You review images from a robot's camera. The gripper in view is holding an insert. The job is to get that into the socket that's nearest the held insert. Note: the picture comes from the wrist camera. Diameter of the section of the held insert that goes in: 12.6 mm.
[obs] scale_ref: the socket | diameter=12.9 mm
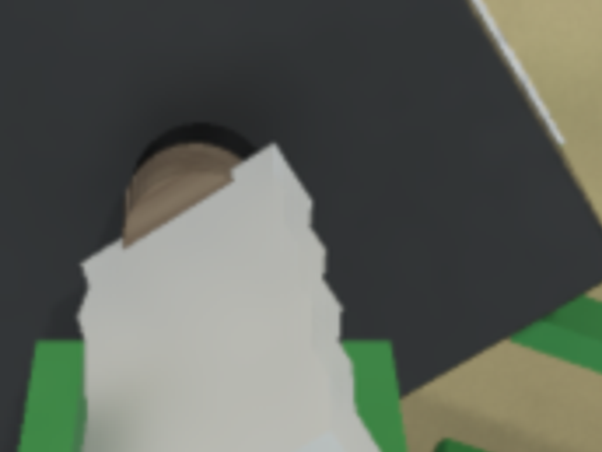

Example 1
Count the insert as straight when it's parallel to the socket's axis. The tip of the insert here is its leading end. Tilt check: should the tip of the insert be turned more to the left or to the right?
right
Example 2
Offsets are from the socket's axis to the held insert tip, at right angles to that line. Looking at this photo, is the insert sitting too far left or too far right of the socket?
It's sitting too far left.
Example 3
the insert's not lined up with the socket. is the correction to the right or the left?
to the right
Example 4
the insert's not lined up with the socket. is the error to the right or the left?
to the left
